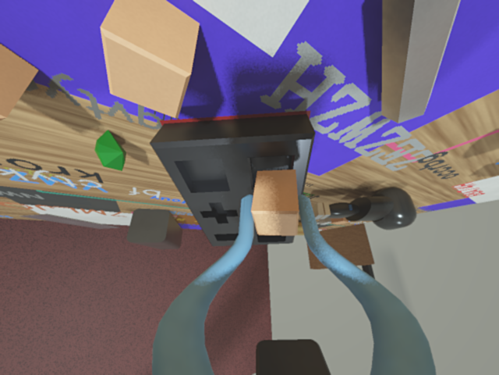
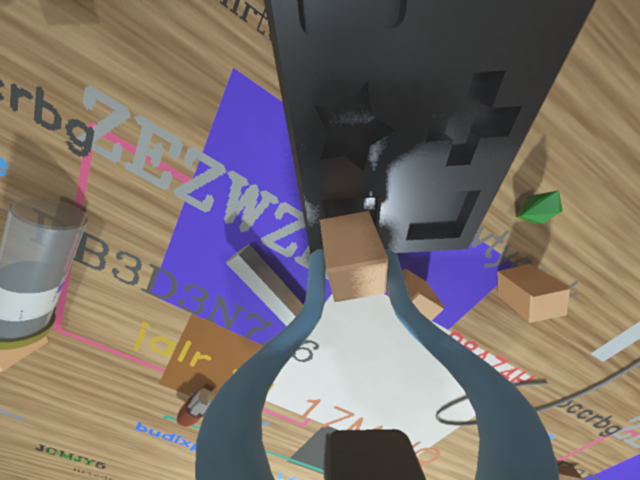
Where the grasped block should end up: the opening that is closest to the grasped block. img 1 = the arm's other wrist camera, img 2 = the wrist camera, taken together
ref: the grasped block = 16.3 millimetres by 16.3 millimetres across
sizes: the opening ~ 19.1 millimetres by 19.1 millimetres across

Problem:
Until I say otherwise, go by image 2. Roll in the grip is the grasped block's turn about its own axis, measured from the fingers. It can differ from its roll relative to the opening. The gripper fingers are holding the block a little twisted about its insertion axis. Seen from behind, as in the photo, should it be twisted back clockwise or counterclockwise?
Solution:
Clockwise

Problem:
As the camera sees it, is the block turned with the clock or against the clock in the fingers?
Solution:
against

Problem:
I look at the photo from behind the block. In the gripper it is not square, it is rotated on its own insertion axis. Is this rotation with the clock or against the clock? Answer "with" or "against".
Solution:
against

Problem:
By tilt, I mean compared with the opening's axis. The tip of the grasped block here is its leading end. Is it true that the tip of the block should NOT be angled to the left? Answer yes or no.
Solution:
yes

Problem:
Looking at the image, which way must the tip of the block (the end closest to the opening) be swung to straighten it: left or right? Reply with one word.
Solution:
right

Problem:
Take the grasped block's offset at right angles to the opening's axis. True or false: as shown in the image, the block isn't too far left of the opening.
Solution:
False

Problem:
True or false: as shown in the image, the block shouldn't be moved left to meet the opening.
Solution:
True

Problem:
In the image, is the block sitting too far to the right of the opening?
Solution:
No

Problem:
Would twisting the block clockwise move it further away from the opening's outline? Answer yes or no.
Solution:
No
